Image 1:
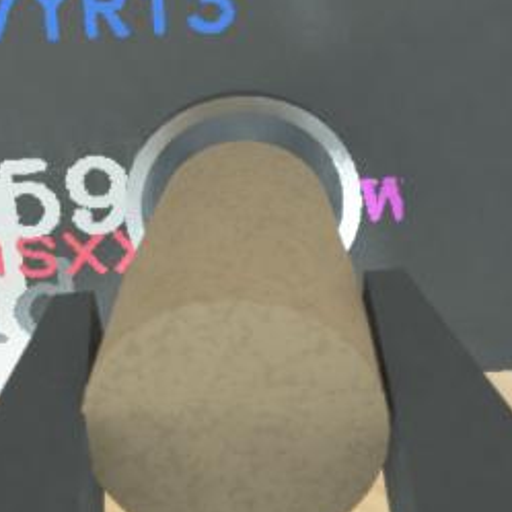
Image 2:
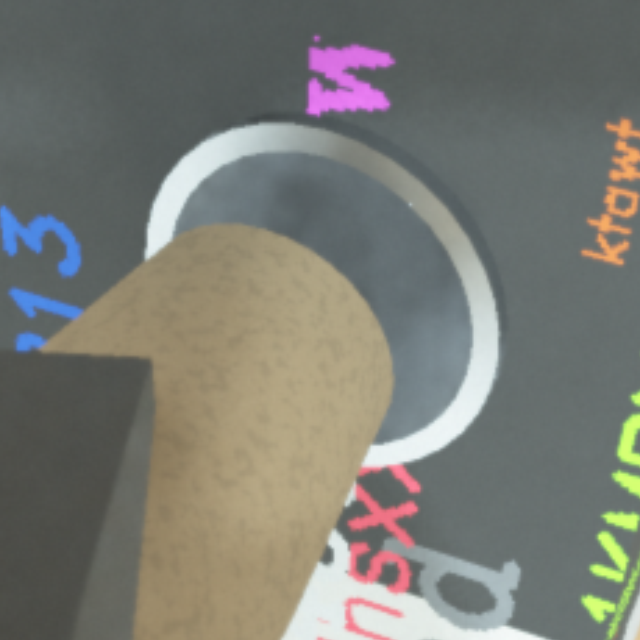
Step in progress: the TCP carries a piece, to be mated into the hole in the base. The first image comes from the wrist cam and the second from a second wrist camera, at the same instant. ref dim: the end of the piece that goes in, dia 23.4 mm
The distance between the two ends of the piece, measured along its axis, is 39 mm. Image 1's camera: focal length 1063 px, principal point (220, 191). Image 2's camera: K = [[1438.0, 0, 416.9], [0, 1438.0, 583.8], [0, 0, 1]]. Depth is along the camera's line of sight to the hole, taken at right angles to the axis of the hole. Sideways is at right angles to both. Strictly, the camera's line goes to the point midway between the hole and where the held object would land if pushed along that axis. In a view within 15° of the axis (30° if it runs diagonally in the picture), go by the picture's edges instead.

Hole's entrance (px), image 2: (317, 308)
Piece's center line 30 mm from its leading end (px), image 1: (237, 370)
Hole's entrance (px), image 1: (242, 208)
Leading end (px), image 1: (244, 220)
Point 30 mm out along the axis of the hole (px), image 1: (258, 345)
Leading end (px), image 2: (266, 346)
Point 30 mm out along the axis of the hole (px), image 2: (111, 559)

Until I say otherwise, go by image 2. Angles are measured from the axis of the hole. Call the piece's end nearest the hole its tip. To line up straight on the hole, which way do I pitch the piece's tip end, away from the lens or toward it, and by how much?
Away from the lens, 4°

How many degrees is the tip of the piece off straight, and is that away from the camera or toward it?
4°, toward the camera
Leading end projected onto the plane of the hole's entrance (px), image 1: (242, 198)
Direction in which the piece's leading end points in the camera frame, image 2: [0.36, -0.68, 0.64]
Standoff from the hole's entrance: 6.0 mm
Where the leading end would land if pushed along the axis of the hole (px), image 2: (301, 304)
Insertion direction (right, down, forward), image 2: [0.36, -0.63, 0.69]
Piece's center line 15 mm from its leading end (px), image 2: (165, 479)

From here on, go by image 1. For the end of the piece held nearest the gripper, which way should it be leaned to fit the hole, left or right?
right

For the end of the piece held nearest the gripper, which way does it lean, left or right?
left
